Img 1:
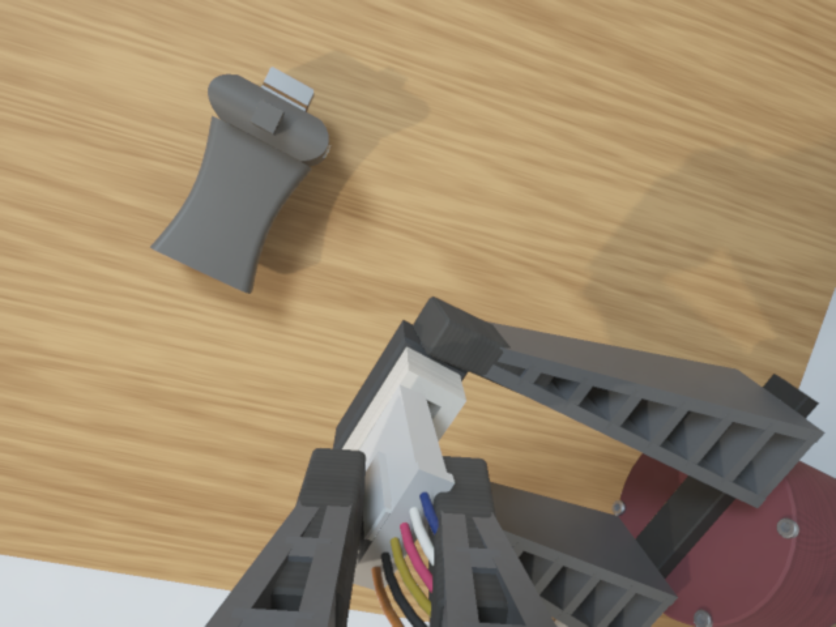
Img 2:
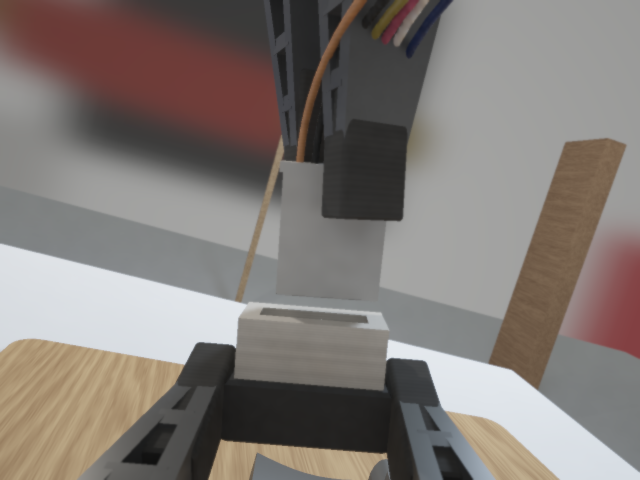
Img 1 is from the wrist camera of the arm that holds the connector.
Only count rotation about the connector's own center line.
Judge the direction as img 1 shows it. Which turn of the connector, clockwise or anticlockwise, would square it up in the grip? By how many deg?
25.4 deg anticlockwise
